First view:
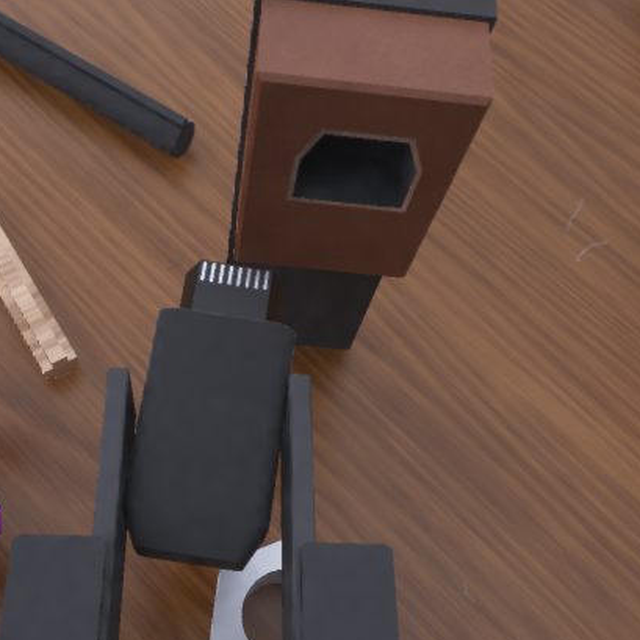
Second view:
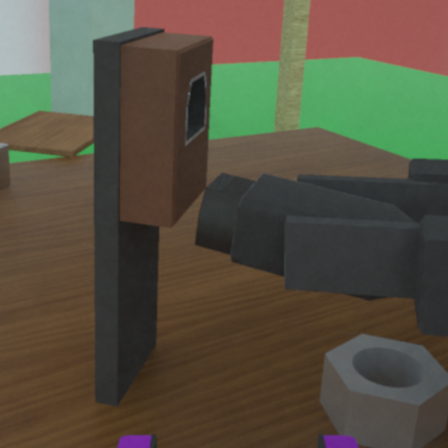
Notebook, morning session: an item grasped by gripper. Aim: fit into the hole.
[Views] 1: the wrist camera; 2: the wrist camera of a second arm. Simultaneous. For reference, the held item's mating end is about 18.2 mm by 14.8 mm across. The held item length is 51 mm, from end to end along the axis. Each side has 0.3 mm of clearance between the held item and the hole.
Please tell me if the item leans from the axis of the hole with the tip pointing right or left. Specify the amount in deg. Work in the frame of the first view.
Right, 5 degrees

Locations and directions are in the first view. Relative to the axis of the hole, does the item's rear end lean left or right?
Left

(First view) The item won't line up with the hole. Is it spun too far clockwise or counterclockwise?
It's spun 2° too far counterclockwise.

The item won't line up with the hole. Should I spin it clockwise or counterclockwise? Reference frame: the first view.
Spin it 2° clockwise.

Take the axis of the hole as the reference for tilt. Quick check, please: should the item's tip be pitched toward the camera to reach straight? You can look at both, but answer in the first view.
No

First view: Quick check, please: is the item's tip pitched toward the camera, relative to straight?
Yes

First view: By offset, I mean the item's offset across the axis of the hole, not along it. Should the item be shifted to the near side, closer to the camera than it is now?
Yes

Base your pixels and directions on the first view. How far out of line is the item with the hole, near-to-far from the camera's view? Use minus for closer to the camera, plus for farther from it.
+19.9 mm
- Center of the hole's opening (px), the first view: x=356, y=172
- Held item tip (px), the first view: x=235, y=283
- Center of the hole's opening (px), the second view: x=196, y=106
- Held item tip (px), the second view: x=209, y=206
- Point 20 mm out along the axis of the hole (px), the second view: x=268, y=113
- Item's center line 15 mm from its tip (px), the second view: x=264, y=220
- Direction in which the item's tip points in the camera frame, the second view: [-0.94, -0.24, 0.25]
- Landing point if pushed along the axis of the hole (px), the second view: x=175, y=201
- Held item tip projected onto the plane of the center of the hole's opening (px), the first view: x=238, y=241

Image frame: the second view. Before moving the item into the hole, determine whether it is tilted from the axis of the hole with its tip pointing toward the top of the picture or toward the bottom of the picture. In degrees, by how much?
Up, 7 degrees

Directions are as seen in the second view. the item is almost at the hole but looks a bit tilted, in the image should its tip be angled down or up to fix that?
its tip should be angled down.
